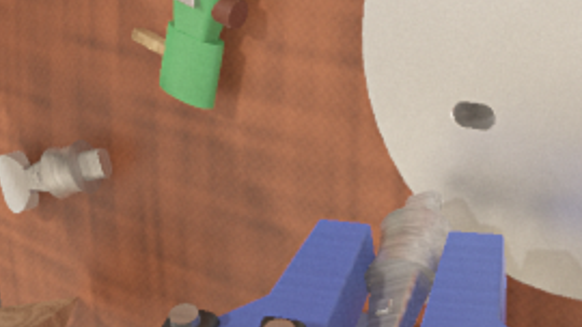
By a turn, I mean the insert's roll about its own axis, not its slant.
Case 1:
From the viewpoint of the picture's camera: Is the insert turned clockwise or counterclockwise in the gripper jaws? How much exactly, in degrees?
Counterclockwise, 26°
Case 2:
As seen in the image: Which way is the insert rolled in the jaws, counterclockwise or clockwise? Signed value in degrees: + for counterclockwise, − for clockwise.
26
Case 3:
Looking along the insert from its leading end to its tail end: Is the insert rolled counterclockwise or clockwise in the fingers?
Clockwise
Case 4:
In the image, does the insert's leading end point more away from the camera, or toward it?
Away
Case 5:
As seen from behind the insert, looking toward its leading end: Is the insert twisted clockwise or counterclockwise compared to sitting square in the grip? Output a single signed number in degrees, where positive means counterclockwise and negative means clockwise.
26
